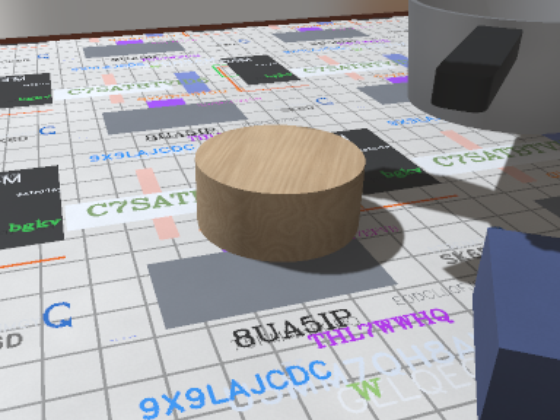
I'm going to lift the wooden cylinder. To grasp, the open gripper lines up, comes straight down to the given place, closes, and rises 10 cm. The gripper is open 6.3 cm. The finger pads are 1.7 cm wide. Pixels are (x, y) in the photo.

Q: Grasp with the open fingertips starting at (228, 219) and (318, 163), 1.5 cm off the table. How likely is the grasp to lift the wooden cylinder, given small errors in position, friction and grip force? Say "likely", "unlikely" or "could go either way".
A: unlikely
